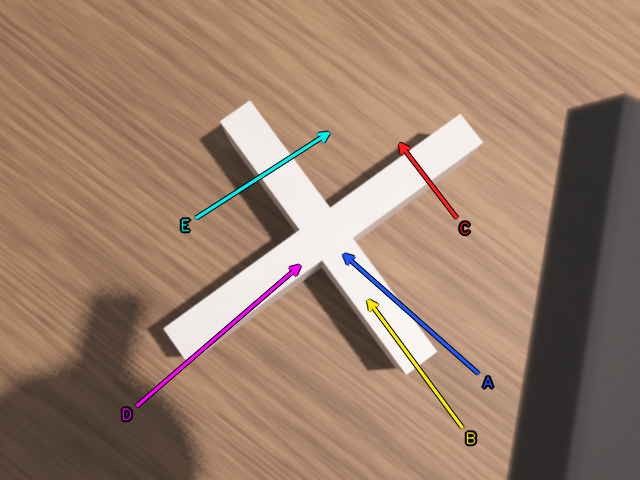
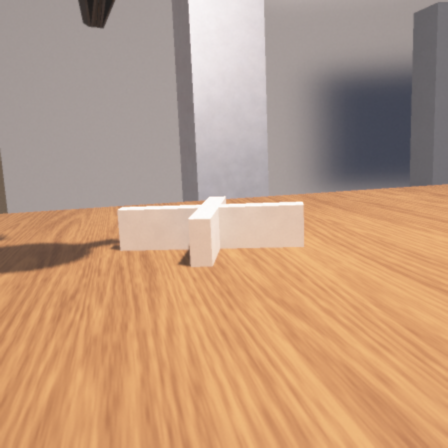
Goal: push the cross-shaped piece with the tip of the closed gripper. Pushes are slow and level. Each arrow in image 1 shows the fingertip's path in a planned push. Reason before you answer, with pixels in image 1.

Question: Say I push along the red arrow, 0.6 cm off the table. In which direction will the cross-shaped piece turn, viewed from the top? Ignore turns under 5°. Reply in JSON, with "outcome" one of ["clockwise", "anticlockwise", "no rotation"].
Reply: Center of mass: (325, 239)
Path: (456, 217) to (400, 144)
Looking along the push, its line passes 5.4 cm right of the center of mass.
Pushing on the right turns it counterclockwise.
Answer: {"outcome": "anticlockwise"}
